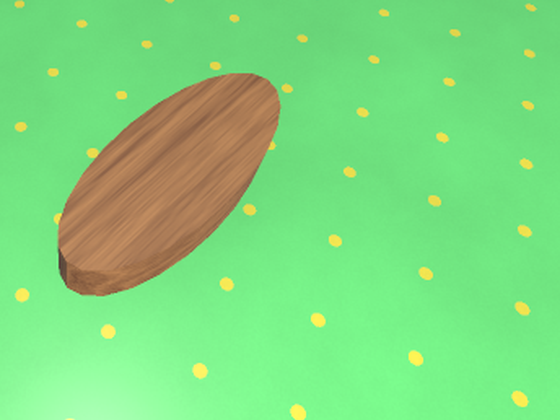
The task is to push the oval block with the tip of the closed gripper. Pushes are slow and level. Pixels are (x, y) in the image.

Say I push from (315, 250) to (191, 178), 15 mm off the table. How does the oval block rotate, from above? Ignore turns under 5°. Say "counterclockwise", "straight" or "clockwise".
straight
